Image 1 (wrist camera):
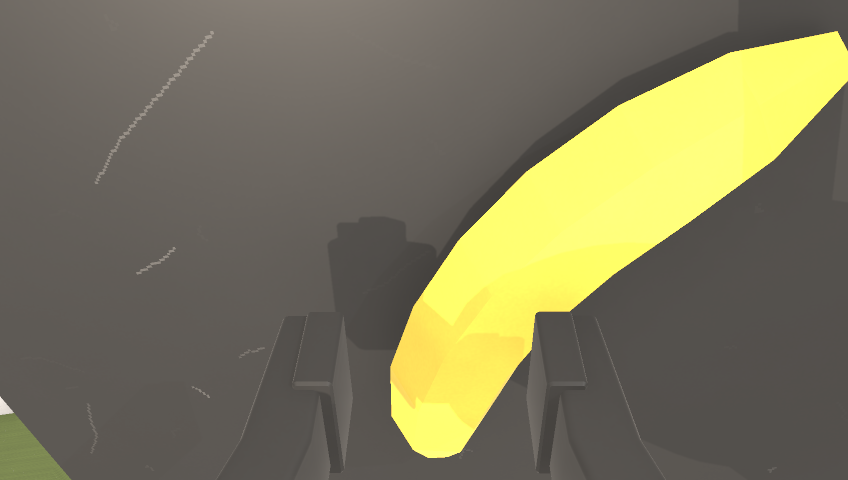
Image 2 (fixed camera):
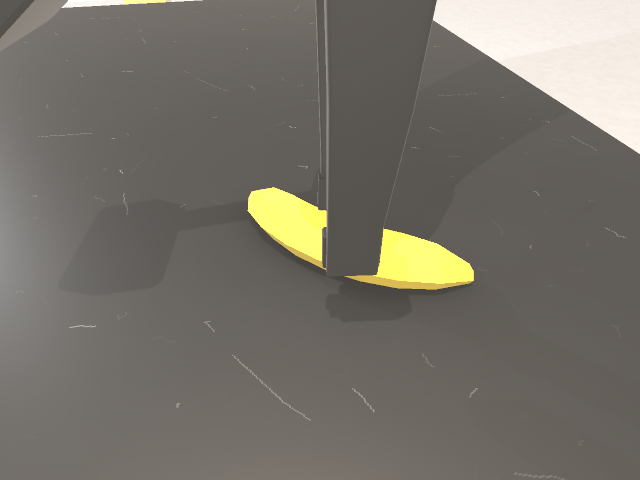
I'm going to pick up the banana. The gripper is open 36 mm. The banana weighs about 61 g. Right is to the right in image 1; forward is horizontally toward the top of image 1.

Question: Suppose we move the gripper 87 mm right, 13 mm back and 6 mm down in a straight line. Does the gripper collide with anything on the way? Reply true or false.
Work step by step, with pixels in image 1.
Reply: Path of the gripper's tip: [439, 357] to [843, 381]
Height above the table: 34 mm to 28 mm
Nothing is in the way.
Answer: false
